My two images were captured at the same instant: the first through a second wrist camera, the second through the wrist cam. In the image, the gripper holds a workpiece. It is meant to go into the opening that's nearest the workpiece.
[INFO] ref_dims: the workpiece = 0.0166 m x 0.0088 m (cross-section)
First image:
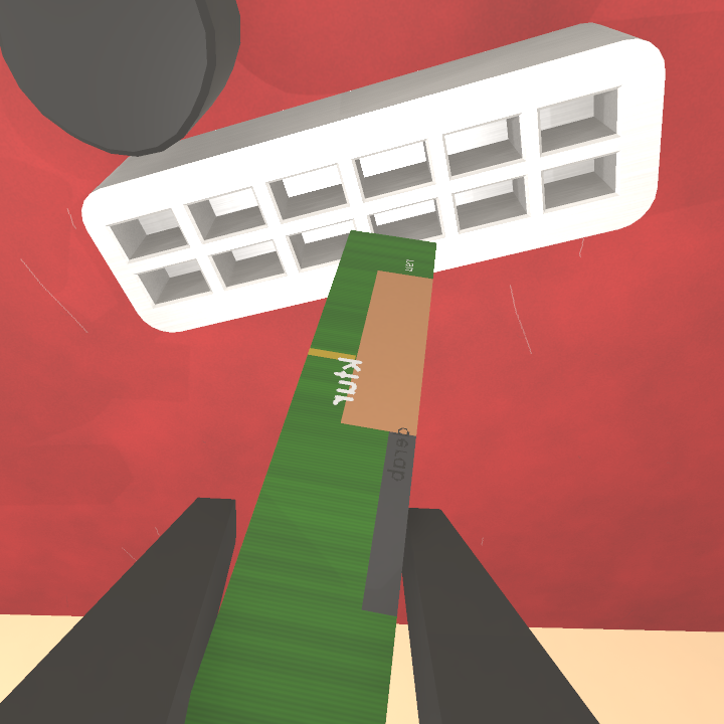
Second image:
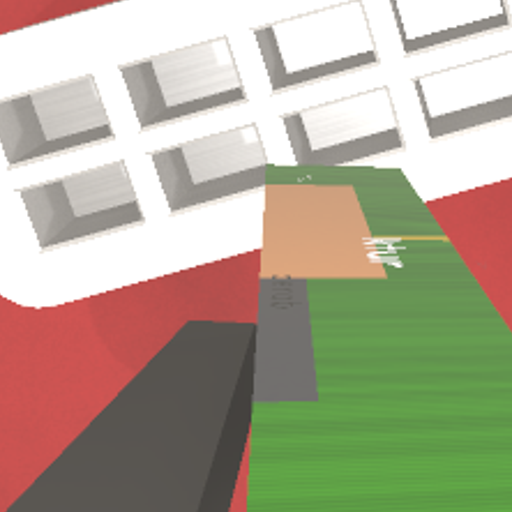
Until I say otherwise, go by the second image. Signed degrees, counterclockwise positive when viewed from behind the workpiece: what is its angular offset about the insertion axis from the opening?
-20
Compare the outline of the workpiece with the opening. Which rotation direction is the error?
Clockwise
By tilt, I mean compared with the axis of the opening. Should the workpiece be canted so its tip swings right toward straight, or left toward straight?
Right
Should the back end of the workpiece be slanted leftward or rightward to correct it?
It should be slanted leftward.
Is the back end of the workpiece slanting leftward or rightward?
It slants rightward.
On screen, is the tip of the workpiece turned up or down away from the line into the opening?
down
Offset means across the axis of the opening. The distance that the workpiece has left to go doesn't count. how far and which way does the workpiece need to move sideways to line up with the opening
3 mm left
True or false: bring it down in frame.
True
